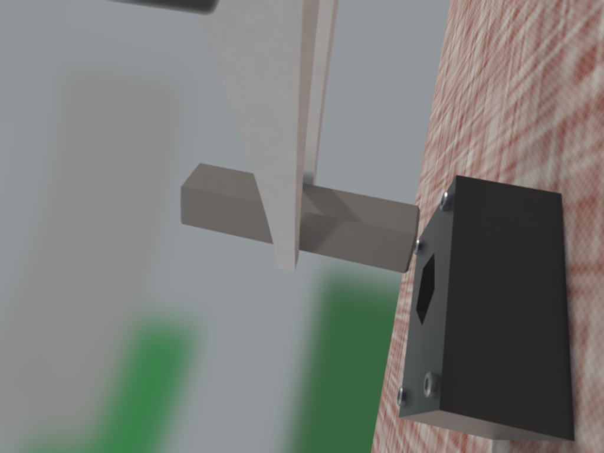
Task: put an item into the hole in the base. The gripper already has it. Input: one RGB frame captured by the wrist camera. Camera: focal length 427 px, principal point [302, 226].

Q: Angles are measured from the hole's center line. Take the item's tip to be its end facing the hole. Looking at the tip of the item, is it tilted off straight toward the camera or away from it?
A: Toward
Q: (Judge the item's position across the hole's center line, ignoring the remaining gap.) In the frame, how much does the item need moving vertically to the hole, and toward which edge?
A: 12.5 mm, toward the bottom edge
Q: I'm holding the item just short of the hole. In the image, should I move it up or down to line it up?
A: down
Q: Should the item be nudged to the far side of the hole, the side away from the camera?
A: Yes
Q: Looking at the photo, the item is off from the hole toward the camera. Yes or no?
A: Yes
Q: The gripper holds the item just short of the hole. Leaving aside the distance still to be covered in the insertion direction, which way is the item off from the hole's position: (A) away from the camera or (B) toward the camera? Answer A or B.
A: B
